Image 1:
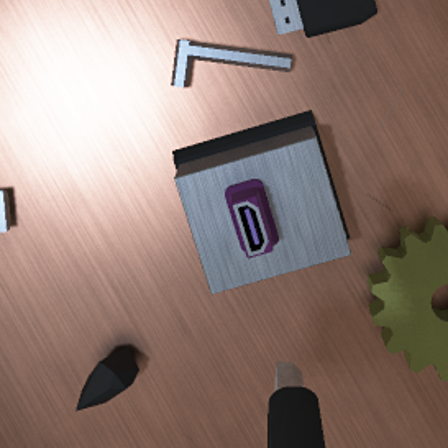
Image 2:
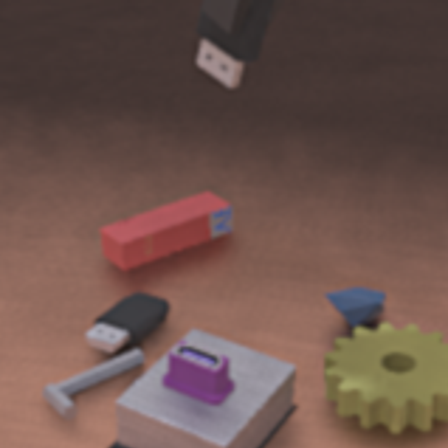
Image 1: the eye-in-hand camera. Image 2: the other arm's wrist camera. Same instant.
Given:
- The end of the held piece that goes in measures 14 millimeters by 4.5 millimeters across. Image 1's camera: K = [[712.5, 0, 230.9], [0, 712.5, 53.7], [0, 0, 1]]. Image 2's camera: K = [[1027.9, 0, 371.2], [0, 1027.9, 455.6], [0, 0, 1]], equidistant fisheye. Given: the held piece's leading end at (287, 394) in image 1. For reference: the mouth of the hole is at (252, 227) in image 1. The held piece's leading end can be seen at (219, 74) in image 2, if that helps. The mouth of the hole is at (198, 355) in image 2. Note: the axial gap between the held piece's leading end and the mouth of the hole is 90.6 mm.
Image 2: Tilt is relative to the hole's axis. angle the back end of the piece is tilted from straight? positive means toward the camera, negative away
+8°
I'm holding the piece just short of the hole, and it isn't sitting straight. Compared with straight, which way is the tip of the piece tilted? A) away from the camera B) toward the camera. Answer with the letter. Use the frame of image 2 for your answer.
A
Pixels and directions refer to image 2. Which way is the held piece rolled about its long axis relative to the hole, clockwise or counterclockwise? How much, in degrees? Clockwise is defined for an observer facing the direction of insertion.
clockwise, 17 degrees
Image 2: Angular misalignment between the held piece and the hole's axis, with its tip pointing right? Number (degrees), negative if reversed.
-9
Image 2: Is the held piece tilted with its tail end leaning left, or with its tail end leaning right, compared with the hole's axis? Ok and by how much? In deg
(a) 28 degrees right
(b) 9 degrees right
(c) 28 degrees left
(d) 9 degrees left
b
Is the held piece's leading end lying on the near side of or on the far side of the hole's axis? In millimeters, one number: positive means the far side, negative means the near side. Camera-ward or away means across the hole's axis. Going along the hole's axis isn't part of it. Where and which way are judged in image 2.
5.6
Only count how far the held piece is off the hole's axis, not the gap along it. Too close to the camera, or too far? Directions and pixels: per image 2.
Too far.
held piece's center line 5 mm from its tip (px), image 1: (290, 417)
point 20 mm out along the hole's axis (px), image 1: (252, 253)
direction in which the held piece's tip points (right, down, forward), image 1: [0.00, -0.30, 0.95]
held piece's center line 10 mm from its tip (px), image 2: (227, 42)
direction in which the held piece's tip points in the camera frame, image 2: [-0.29, 0.63, 0.72]
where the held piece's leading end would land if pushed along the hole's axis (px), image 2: (207, 344)
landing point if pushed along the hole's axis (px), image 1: (271, 220)
